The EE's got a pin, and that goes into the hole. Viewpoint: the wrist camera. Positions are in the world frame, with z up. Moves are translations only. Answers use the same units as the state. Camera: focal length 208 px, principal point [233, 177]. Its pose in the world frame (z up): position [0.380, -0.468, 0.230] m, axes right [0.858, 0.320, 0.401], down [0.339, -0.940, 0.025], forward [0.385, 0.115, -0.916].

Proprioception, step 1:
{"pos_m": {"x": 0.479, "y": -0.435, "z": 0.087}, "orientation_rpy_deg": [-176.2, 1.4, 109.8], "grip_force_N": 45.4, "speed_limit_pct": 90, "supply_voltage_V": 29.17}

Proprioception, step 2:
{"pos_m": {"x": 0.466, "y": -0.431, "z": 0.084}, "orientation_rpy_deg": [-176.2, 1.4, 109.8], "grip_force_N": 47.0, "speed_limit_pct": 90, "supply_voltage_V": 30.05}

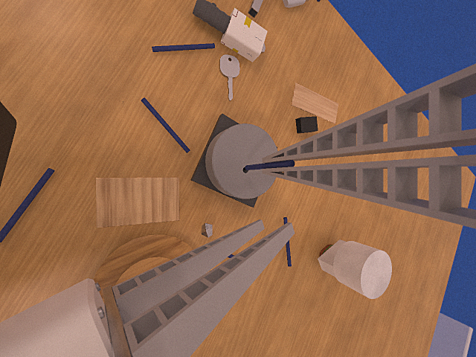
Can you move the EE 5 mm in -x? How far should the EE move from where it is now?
{"x": -0.005, "y": 0.000, "z": 0.000}

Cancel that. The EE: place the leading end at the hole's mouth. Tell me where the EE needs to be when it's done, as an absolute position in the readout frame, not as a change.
{"x": 0.473, "y": -0.431, "z": 0.068}
